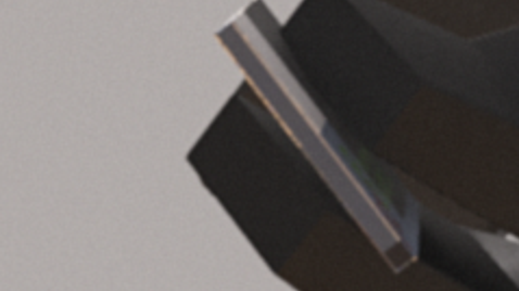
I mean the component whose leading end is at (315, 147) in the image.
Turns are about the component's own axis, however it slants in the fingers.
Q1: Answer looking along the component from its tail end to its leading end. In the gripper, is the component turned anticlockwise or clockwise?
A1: Anticlockwise
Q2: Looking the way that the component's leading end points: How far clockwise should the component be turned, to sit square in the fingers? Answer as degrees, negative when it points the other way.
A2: 15
